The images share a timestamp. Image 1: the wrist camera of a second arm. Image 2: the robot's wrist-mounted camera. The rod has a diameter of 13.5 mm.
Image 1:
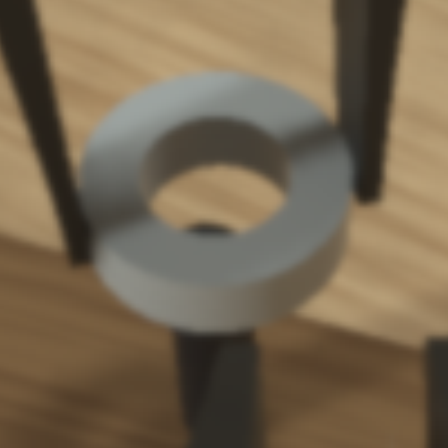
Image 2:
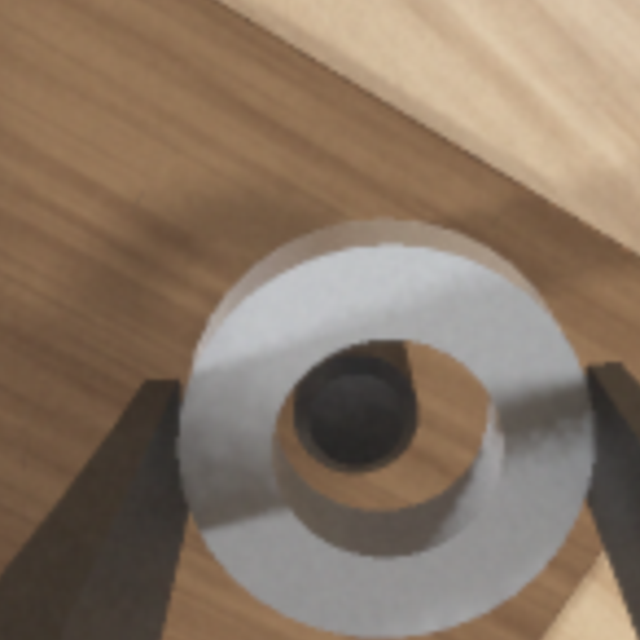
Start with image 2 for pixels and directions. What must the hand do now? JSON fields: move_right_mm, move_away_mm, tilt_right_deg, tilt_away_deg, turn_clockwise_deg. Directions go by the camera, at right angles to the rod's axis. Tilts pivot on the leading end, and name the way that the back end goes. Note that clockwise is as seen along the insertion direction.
{"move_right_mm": -2.7, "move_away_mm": 1.9, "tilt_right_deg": 0, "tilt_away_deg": 0, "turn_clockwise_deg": 0}
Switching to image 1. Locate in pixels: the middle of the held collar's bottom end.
(219, 223)
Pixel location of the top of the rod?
(206, 250)
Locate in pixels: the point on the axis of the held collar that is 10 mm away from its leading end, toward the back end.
(216, 181)
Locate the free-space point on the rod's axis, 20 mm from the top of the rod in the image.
(199, 165)
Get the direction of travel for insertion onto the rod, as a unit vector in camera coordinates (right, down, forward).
[-0.03, 0.52, 0.85]
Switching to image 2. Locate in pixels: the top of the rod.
(356, 420)
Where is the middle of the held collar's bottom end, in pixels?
(382, 410)
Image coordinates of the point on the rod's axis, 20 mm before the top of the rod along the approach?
(363, 494)
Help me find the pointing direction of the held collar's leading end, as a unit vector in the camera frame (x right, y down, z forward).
[-0.06, -0.34, 0.94]
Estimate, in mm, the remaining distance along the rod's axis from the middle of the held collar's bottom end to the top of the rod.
3.2 mm
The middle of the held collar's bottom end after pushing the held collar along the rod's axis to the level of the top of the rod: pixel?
(380, 400)
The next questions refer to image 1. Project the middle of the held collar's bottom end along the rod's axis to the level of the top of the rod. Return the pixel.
(220, 236)
